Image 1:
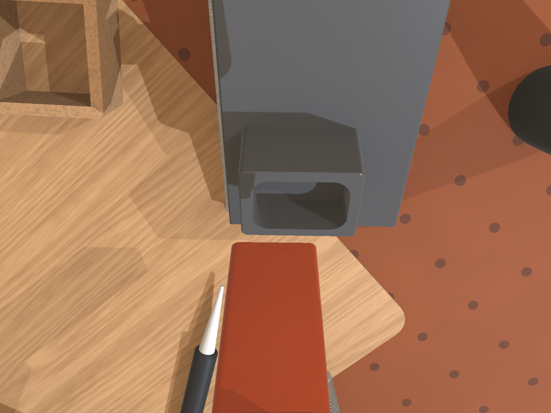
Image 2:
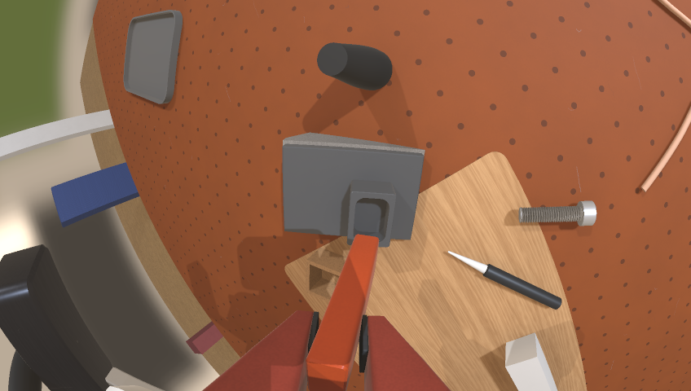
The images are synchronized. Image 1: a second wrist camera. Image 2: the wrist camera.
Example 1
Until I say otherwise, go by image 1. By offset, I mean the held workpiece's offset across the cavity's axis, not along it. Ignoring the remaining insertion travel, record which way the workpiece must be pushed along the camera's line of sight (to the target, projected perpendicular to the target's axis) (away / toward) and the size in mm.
Away, 3.2 mm
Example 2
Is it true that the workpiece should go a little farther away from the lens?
Yes
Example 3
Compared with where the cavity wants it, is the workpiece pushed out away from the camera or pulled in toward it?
Pulled in
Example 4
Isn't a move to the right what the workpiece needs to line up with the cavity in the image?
Yes
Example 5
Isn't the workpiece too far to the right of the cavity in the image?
No
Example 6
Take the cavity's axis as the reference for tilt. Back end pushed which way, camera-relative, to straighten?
Away from the camera.
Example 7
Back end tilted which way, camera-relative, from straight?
Toward the camera.
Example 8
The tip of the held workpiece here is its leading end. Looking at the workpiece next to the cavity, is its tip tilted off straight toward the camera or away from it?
Its tip is tilted off away from the camera.
